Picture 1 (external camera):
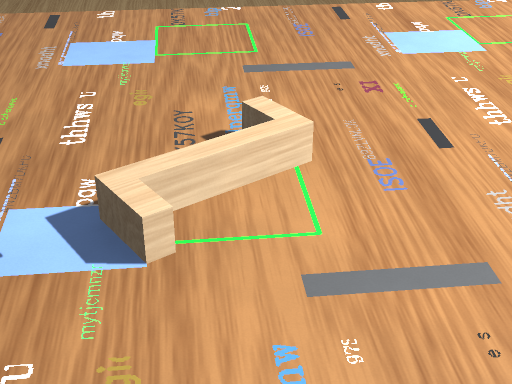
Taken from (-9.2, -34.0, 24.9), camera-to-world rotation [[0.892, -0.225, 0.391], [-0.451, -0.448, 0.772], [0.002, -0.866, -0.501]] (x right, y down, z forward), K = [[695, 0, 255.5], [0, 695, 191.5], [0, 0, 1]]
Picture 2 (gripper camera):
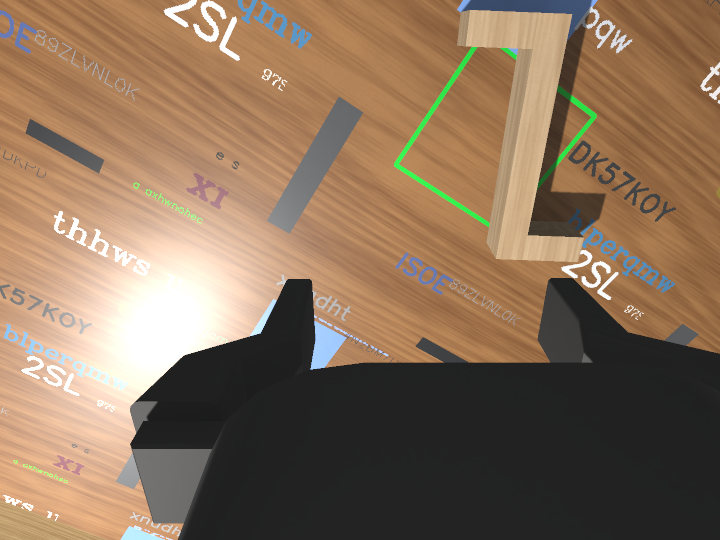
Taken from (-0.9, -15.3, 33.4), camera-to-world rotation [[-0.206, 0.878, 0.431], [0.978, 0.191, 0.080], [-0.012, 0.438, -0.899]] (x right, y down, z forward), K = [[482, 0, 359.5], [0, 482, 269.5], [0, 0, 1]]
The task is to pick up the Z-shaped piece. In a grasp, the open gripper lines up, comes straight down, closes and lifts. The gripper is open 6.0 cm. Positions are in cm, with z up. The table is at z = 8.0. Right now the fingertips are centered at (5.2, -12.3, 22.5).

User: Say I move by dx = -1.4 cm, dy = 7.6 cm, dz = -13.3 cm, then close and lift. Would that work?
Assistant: Yes

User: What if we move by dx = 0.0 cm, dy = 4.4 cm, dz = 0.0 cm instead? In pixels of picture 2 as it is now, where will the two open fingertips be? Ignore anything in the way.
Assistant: (472, 341) and (695, 341)

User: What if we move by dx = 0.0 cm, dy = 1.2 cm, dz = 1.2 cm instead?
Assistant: (357, 346) and (606, 346)

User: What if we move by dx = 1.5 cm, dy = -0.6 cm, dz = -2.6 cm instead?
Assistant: (294, 304) and (480, 303)
